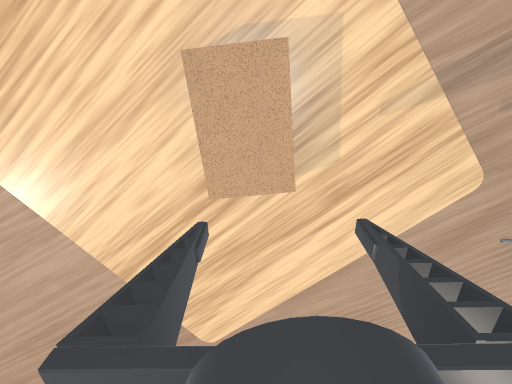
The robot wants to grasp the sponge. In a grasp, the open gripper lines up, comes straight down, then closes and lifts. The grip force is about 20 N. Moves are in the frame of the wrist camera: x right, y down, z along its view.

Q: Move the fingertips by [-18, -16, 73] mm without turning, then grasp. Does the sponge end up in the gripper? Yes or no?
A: No

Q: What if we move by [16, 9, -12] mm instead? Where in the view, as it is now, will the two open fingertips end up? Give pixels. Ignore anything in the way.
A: [237, 251] and [399, 248]

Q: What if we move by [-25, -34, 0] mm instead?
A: [159, 162] and [306, 158]

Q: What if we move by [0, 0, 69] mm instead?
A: [224, 215] and [320, 214]

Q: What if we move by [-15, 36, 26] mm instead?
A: [191, 281] and [314, 279]

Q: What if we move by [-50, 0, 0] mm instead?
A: [111, 228] and [257, 225]

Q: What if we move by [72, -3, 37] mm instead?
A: [328, 216] and [444, 214]
